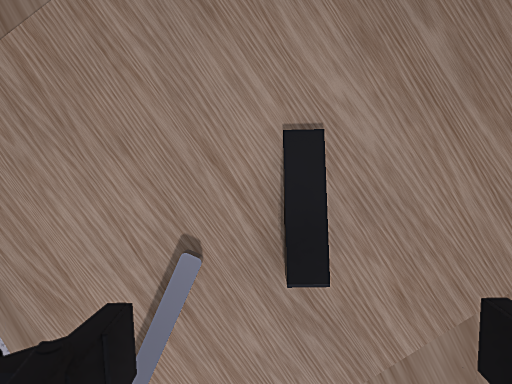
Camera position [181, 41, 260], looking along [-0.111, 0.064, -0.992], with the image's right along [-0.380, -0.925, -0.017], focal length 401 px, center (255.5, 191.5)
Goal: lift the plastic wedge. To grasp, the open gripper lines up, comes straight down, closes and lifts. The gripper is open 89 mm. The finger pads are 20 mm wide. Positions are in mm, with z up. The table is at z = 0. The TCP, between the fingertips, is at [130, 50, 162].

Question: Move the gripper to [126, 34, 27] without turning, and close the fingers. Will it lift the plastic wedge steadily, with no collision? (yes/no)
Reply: no
